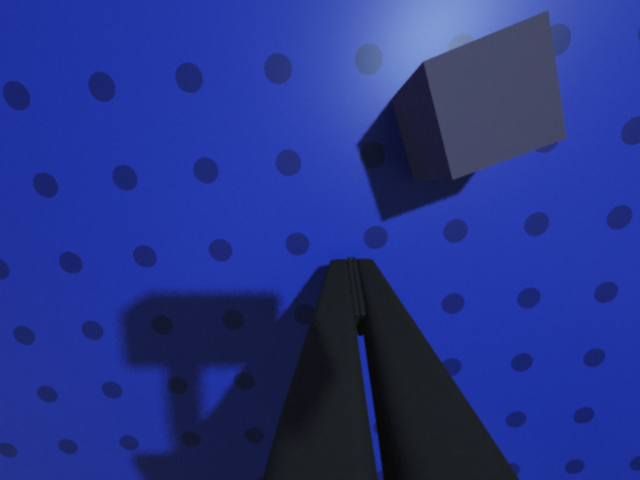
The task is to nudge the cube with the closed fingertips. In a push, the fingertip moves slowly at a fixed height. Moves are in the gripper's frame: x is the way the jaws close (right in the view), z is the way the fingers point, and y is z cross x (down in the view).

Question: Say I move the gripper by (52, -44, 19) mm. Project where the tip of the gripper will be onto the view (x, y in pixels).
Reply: (509, 129)

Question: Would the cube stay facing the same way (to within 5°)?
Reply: No.
